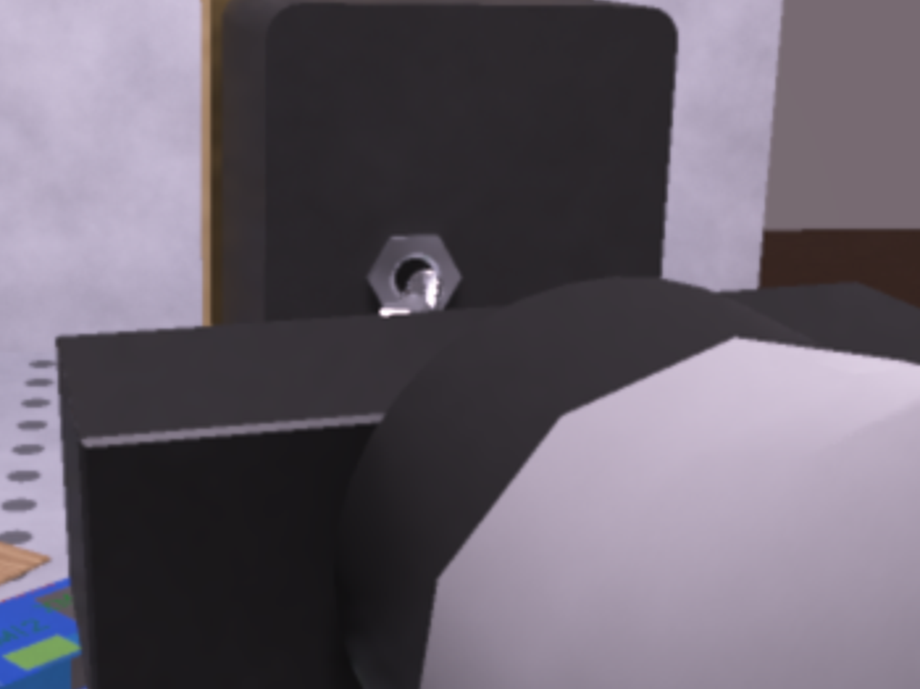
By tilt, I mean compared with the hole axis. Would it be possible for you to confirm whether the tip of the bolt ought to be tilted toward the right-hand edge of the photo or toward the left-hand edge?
It ought to be tilted toward the left-hand edge.
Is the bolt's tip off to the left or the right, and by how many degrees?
The right, 22°
